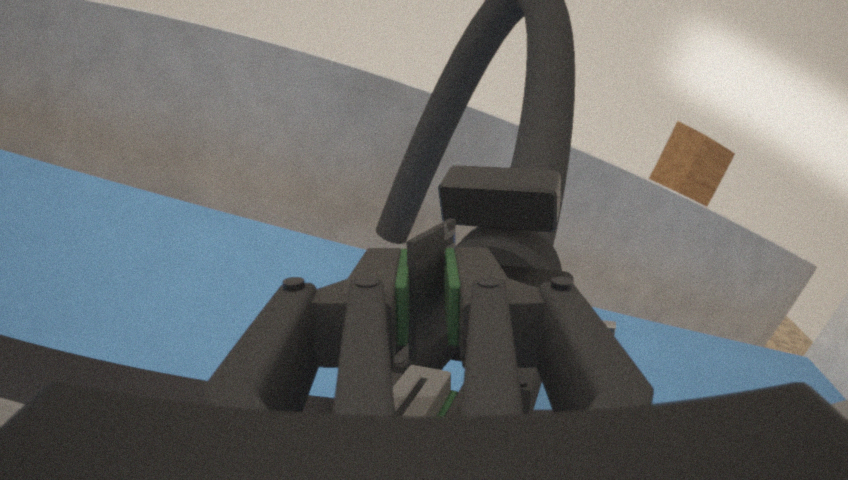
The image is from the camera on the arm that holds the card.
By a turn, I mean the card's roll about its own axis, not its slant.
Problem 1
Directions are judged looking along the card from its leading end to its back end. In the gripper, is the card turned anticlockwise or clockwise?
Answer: anticlockwise
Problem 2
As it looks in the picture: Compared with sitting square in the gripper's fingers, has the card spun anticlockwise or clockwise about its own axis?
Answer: clockwise
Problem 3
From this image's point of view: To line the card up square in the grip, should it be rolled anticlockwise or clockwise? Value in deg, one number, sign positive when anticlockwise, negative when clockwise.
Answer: 26
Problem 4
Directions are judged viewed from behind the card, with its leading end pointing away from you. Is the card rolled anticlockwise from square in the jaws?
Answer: no
